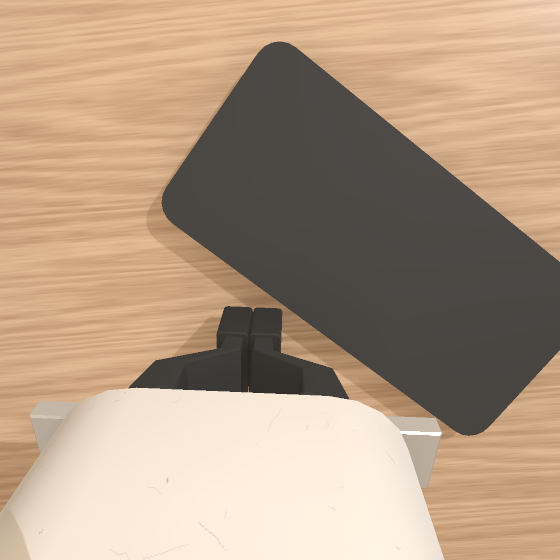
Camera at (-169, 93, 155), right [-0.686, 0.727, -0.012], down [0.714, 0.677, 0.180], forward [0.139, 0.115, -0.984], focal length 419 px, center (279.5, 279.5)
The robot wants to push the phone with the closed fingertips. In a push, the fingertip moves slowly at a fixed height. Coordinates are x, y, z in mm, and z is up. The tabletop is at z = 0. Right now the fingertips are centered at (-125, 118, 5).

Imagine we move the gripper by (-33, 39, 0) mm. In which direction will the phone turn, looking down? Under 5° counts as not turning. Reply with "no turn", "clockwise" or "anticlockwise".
anticlockwise

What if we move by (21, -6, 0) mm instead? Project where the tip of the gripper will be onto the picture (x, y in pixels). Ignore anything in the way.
(204, 364)
